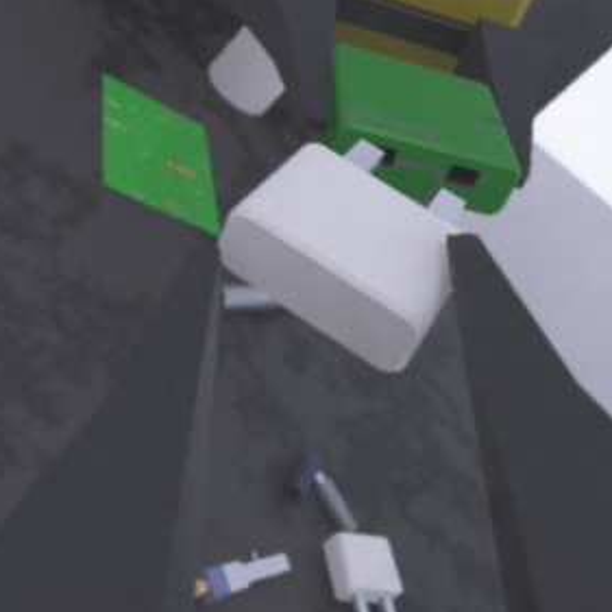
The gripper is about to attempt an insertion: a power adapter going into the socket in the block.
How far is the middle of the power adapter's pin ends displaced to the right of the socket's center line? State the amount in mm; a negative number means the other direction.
-3
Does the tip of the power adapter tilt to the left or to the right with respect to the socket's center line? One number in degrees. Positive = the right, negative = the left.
26
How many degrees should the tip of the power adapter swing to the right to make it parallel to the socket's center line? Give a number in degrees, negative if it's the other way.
-26
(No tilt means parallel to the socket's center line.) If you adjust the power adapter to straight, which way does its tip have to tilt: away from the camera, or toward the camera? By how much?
Toward the camera, 13 degrees
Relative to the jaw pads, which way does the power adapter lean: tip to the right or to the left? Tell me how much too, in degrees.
Right, 27°
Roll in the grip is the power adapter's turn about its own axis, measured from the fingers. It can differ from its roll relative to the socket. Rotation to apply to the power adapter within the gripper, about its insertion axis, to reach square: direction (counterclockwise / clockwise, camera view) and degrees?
counterclockwise, 23°
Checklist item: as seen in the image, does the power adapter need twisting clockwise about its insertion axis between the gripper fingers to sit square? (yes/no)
No
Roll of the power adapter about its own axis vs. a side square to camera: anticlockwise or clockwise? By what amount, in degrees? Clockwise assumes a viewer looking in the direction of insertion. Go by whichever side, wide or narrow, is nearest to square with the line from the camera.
Anticlockwise, 10°
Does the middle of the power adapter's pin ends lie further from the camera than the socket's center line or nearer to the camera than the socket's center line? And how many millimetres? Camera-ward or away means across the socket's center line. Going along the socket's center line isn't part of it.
Nearer, 5 mm
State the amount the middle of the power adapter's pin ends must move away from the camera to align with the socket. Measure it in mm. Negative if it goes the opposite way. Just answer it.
5
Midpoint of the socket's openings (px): (421, 166)
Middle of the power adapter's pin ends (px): (410, 175)
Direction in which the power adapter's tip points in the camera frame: [0.43, -0.46, 0.78]
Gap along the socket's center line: 10 mm
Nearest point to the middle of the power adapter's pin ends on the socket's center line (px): (426, 189)
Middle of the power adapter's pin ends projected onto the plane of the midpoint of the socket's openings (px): (406, 152)
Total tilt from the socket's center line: 29°
